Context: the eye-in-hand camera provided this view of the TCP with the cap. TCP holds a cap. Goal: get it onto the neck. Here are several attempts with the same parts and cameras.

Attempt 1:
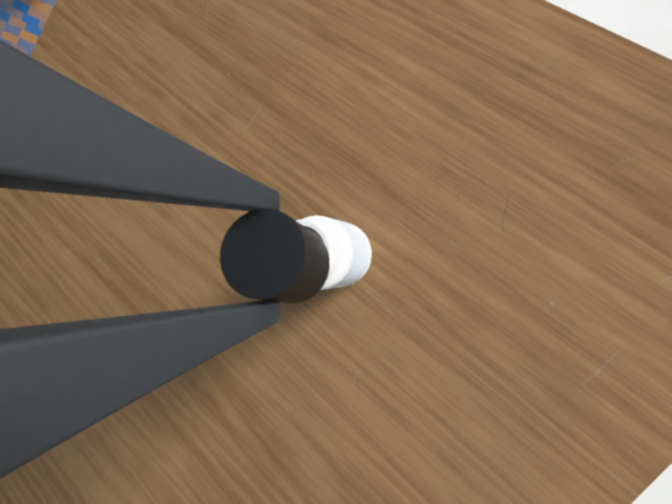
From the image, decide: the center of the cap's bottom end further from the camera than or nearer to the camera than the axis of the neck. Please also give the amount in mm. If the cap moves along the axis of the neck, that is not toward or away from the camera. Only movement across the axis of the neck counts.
0 mm
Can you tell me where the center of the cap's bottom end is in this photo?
(293, 265)
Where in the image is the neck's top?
(300, 252)

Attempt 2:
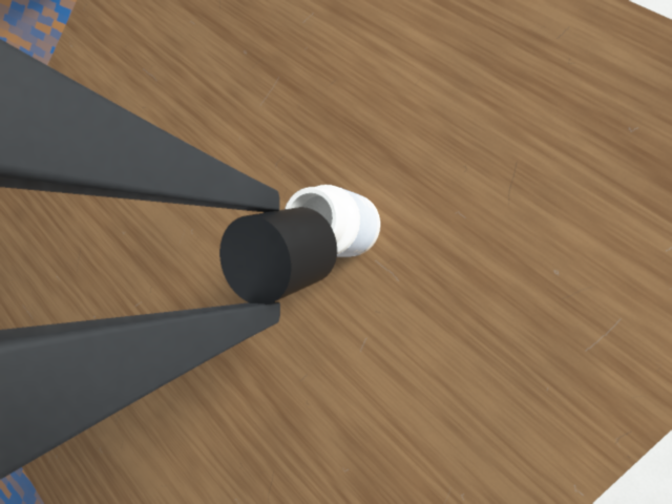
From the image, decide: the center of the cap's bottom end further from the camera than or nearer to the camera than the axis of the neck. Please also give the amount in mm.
7 mm nearer
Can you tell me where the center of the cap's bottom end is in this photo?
(304, 245)
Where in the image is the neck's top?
(309, 218)

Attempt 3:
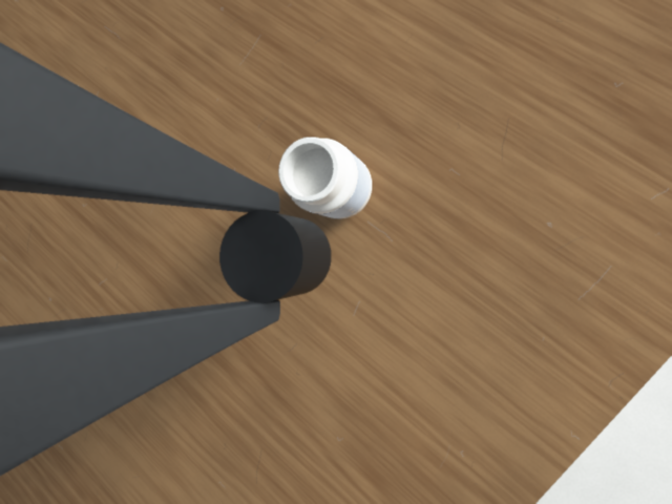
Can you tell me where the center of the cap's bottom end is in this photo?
(295, 256)
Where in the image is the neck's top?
(308, 169)

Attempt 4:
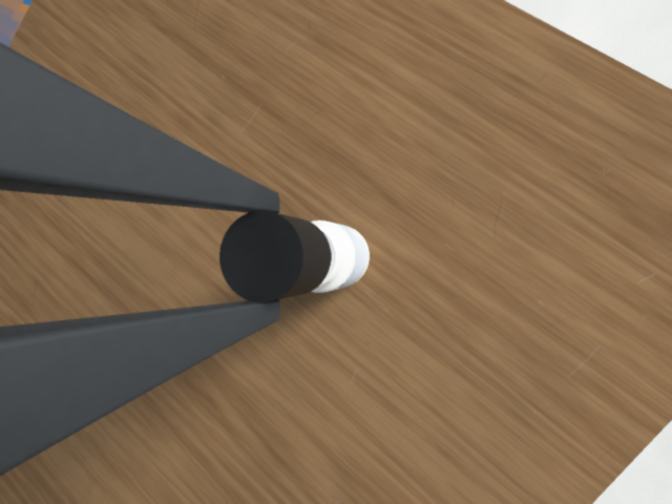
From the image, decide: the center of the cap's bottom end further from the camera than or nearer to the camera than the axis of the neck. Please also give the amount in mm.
0 mm
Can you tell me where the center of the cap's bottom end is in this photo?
(295, 256)
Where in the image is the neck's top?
(307, 256)

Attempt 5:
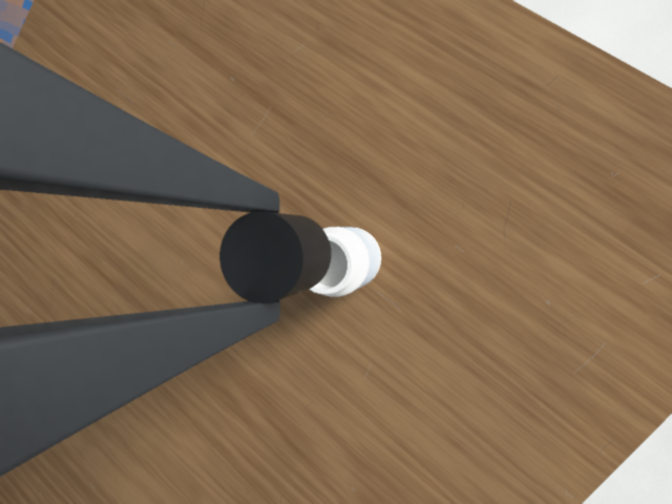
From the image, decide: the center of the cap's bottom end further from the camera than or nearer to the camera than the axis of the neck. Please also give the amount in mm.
3 mm further
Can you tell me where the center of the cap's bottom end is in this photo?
(295, 253)
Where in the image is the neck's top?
(323, 264)

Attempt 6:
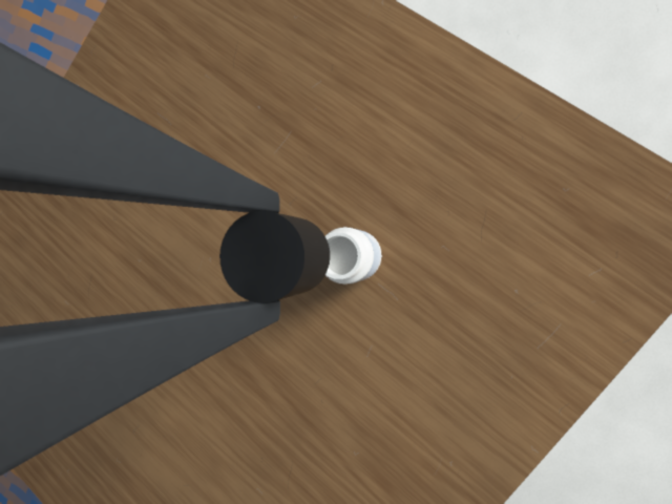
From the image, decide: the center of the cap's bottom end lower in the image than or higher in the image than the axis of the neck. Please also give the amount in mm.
0 mm
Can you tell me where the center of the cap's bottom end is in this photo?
(293, 255)
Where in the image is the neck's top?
(338, 255)

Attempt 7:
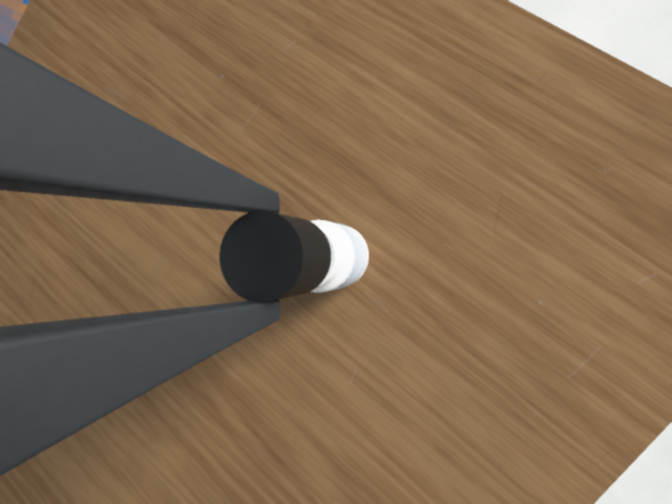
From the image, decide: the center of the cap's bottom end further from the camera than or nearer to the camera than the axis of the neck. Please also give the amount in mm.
0 mm
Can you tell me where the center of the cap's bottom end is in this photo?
(295, 256)
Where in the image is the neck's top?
(306, 256)

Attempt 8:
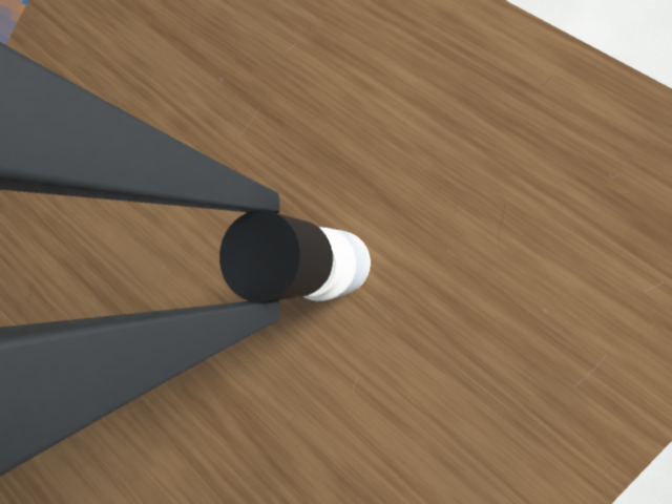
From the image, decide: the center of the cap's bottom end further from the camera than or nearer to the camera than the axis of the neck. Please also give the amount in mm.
0 mm
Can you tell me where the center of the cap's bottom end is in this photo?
(297, 258)
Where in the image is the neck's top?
(306, 264)
